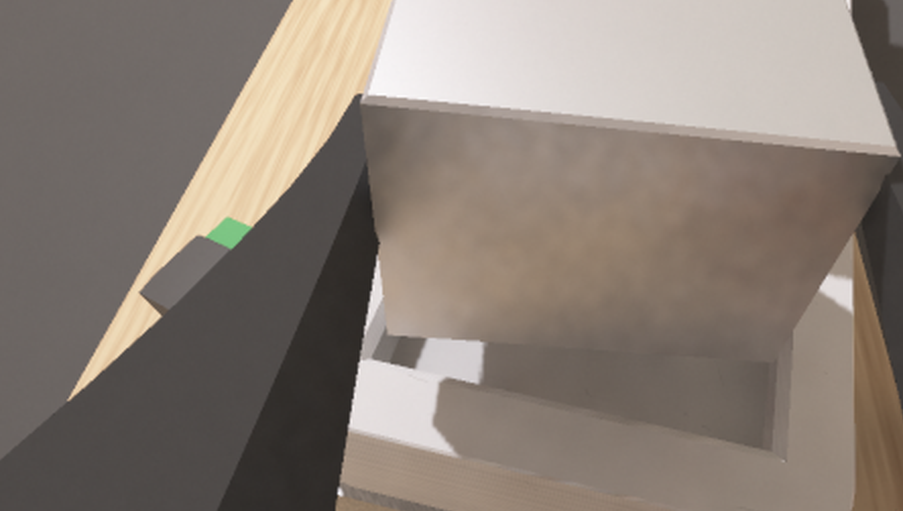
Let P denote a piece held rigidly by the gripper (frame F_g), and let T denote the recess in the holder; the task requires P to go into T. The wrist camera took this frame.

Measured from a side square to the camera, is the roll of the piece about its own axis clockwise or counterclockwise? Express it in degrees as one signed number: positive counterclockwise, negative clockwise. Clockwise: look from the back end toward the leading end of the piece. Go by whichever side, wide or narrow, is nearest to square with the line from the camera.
9
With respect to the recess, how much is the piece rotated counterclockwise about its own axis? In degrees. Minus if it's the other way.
12
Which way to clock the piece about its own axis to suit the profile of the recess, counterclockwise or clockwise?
Clockwise
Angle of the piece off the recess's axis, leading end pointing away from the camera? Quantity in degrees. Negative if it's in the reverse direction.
0
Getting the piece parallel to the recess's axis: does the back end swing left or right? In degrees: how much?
Left, 5°
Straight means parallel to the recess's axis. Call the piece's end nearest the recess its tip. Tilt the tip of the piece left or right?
Right
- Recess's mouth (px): (591, 297)
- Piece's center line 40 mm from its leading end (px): (623, 90)
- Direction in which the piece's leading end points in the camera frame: [-0.13, 0.68, 0.73]
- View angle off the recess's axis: 33°
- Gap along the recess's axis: 10.2 mm
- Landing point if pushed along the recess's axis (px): (583, 300)
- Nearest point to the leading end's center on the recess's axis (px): (594, 263)
